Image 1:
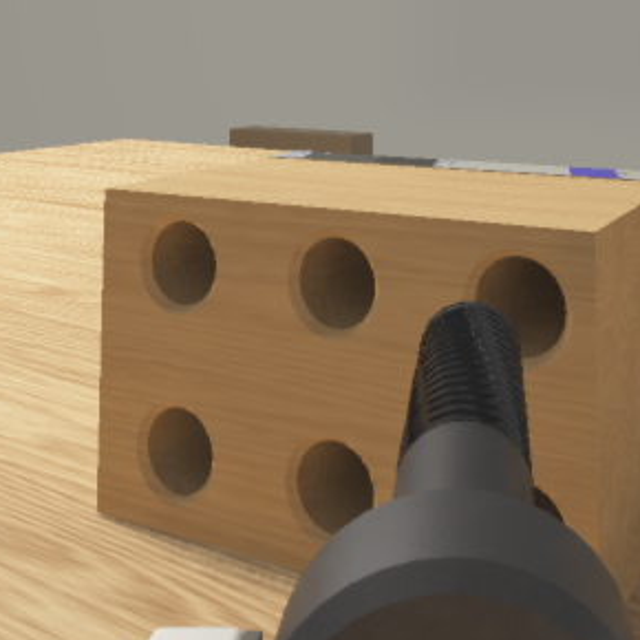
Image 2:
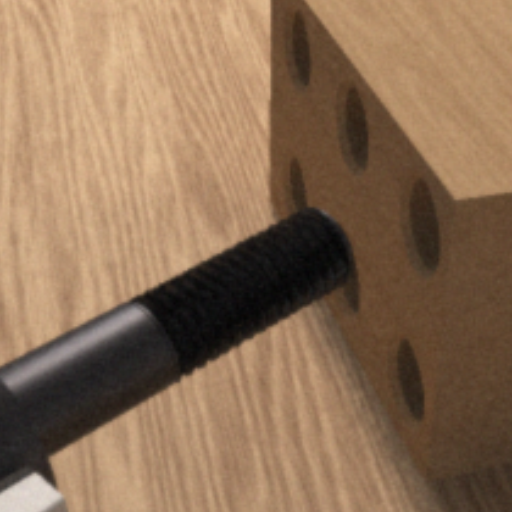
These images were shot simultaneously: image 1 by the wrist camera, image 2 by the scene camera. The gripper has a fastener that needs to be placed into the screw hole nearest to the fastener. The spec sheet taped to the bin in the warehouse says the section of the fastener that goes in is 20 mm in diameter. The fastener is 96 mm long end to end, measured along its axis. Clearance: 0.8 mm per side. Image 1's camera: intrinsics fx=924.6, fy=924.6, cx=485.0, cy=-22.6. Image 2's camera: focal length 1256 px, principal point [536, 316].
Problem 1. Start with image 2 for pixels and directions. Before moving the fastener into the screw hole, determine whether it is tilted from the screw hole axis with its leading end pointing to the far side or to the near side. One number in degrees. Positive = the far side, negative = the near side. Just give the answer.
18.4
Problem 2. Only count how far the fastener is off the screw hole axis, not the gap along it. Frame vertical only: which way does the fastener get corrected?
Toward the top
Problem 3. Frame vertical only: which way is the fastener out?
Toward the bottom
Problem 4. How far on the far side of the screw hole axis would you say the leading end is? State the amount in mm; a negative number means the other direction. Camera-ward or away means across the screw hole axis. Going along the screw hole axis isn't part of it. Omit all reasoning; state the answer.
1.6
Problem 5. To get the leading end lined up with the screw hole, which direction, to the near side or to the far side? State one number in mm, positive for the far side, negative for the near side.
-1.6
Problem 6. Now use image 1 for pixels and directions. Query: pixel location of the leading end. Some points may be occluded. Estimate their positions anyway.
[469, 349]
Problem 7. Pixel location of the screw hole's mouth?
[516, 309]
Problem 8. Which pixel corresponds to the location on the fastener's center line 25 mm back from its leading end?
[467, 410]
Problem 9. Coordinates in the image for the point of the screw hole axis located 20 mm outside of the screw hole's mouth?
[476, 336]
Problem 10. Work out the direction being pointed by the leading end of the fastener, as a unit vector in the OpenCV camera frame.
[0.00, 0.00, 1.00]
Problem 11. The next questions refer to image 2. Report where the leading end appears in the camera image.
[326, 245]
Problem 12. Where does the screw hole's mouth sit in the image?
[418, 225]
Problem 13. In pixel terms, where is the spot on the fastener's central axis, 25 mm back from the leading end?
[240, 293]
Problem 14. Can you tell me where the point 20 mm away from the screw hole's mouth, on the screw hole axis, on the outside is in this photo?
[336, 237]
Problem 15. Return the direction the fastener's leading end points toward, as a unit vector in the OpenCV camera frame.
[0.64, -0.45, 0.63]
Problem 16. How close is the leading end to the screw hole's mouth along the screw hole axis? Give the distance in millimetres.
22.0 mm
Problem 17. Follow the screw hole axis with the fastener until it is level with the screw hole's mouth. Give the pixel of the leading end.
[417, 231]
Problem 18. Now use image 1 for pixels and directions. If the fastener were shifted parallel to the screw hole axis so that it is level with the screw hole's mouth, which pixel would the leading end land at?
[514, 318]
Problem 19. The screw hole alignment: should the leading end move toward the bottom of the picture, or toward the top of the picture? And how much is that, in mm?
2.1 mm up
